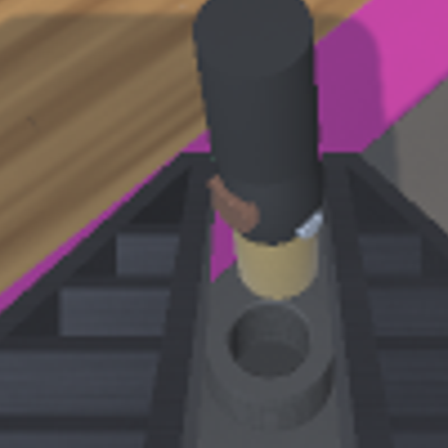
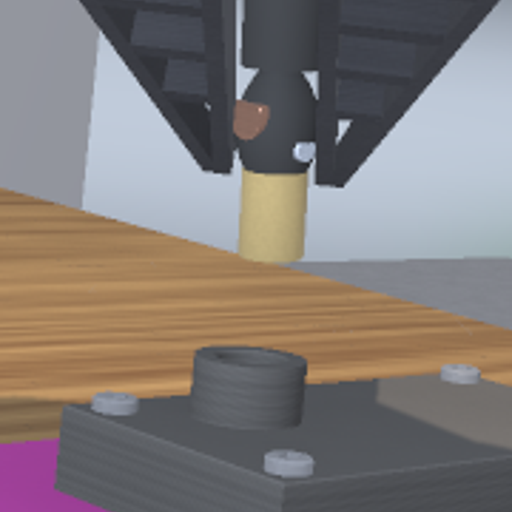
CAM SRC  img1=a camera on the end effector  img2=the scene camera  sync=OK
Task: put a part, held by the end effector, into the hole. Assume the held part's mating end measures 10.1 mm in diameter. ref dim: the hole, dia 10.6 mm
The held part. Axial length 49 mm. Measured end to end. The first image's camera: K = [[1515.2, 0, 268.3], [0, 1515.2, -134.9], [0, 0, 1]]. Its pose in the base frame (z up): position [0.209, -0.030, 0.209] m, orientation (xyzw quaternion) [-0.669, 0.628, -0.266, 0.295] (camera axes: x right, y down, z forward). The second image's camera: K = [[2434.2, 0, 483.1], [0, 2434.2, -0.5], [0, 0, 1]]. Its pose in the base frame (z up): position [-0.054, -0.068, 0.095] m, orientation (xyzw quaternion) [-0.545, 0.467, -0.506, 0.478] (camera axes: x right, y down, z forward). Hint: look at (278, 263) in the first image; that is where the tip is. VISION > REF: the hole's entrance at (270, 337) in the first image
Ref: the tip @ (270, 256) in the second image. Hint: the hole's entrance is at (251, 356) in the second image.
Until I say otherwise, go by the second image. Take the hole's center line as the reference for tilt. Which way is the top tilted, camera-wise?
Toward the camera.
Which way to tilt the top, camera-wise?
Away from the camera.
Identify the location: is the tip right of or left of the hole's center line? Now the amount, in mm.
right, 1 mm
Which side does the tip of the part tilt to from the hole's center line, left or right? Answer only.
right
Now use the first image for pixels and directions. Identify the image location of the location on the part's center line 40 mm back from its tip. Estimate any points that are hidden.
(258, 80)
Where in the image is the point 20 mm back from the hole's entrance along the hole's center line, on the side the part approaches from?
(267, 253)
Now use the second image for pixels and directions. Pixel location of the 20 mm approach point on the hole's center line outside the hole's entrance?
(264, 226)
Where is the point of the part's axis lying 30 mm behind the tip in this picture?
(281, 61)
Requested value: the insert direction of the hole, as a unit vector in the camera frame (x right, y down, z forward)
[-0.10, 0.99, 0.03]
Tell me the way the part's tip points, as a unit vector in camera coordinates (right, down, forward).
[-0.06, 0.99, 0.10]
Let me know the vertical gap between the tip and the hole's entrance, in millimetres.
15 mm
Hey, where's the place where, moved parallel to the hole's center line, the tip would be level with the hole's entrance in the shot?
(260, 355)
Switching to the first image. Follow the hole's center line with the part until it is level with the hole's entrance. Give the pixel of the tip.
(279, 327)
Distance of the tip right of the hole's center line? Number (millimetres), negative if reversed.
1
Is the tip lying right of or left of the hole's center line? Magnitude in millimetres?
right, 1 mm
